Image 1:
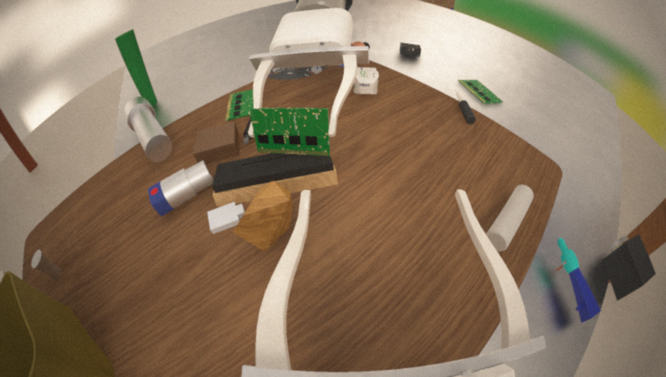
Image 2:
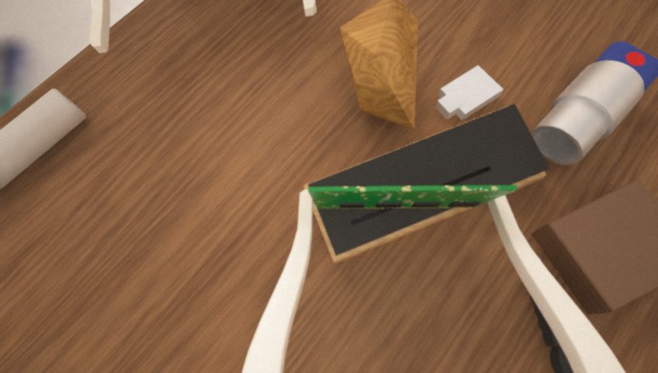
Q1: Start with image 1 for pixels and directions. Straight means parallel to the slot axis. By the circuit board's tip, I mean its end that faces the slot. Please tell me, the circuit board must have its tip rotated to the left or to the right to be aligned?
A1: To the right.

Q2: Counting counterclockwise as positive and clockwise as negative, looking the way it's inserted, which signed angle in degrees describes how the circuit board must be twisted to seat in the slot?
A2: 22°

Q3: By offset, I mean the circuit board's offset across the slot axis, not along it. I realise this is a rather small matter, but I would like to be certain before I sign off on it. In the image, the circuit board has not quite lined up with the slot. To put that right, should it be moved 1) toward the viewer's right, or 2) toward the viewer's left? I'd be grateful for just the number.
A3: 2

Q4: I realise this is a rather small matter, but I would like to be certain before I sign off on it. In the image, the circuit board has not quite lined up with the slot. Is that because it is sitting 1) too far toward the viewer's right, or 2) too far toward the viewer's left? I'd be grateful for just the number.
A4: 1
